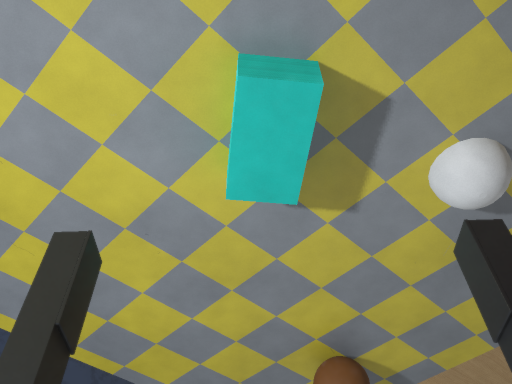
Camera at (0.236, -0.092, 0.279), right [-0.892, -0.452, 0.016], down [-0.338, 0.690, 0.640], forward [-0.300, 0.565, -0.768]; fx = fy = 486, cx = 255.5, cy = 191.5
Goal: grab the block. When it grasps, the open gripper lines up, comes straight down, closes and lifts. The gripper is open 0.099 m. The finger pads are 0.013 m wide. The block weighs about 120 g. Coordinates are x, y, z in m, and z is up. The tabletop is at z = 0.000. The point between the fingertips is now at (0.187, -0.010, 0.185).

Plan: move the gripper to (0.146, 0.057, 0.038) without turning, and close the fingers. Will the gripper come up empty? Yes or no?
Yes
